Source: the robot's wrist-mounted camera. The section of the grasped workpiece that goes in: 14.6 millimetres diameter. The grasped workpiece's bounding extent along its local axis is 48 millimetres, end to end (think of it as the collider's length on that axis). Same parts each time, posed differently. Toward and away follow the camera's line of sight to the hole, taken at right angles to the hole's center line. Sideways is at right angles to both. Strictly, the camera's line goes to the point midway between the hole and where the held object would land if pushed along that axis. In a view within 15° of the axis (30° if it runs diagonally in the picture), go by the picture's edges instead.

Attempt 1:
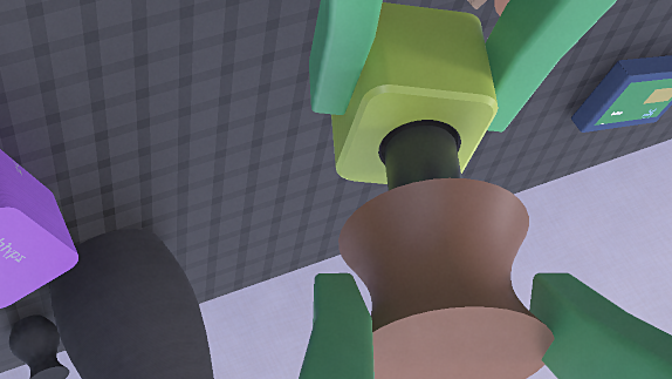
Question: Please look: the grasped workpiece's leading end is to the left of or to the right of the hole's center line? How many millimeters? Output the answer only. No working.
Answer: 0.0 mm
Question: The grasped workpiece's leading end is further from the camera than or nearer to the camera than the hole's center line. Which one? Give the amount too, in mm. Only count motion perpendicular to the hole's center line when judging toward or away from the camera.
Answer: 0.0 mm
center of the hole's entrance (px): (419, 147)
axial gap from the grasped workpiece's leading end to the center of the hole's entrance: 0.2 mm

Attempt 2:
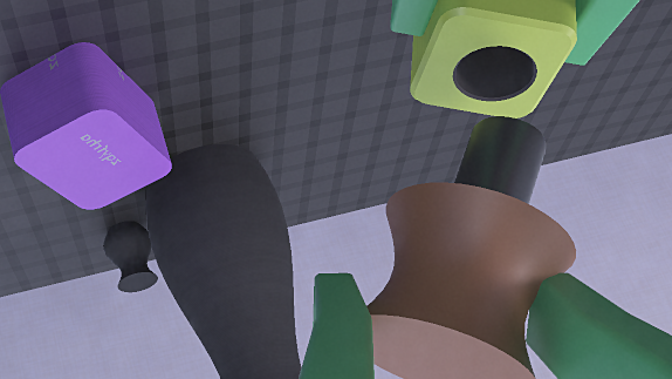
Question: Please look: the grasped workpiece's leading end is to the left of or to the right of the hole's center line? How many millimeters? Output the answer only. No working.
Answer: right, 3.0 mm
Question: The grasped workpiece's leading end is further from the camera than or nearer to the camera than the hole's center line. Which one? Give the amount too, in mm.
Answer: nearer, 0.7 mm
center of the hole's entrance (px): (494, 74)
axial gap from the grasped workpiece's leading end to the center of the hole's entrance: 16.6 mm

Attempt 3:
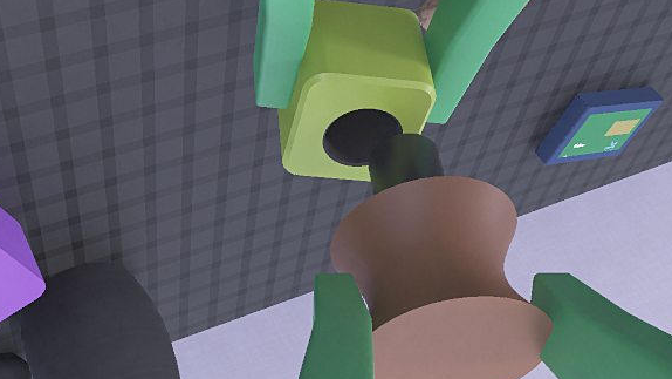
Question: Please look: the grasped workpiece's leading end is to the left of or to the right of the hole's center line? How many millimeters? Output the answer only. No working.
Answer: right, 7.4 mm
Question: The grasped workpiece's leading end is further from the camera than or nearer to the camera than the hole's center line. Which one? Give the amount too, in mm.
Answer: further, 2.9 mm
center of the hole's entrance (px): (362, 138)
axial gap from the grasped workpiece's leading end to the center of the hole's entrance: 4.7 mm

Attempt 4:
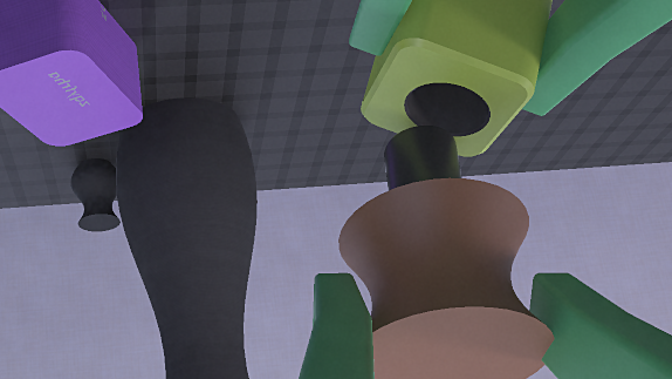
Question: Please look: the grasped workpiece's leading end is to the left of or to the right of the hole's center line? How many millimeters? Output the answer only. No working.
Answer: left, 3.4 mm
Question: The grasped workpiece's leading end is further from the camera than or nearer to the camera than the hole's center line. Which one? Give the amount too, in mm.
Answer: further, 10.1 mm
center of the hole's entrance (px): (446, 110)
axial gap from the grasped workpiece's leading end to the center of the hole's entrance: 2.9 mm

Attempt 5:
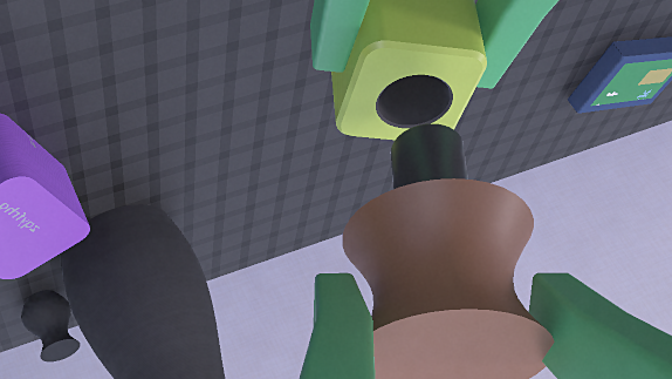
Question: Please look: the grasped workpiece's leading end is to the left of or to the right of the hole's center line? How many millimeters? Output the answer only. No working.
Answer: right, 1.2 mm
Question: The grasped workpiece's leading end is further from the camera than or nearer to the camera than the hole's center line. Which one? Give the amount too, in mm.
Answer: nearer, 5.4 mm
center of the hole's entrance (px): (414, 102)
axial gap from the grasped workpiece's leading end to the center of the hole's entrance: 17.1 mm

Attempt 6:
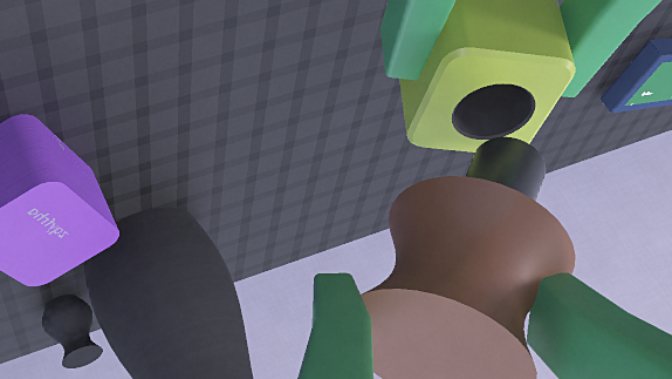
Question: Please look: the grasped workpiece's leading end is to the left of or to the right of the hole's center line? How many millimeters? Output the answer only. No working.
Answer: right, 1.4 mm
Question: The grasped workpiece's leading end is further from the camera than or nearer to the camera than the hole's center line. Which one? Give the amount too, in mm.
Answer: further, 4.7 mm
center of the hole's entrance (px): (493, 112)
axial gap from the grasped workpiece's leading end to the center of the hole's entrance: 9.7 mm
